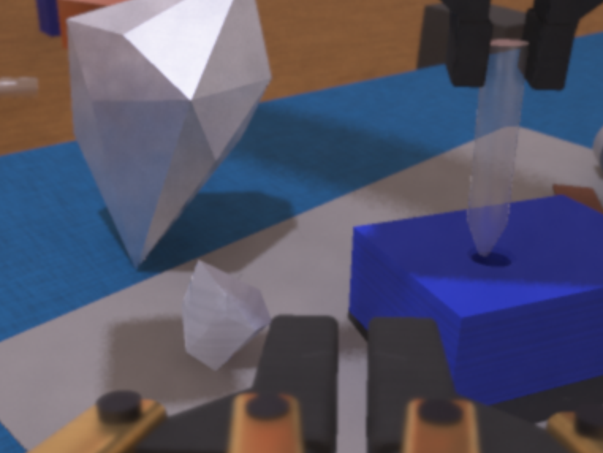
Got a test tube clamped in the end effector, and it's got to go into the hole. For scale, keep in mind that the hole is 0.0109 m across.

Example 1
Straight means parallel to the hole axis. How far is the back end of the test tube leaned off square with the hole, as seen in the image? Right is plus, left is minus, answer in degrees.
-1.9°
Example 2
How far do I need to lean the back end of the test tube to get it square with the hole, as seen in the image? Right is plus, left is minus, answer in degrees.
1.9°
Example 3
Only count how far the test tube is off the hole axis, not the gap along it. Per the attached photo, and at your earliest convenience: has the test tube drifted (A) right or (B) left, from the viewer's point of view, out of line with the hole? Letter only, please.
B
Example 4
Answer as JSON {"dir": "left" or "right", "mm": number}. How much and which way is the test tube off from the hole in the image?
{"dir": "left", "mm": 2.2}
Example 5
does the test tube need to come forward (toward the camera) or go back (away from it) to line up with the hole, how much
back, 4.1 mm
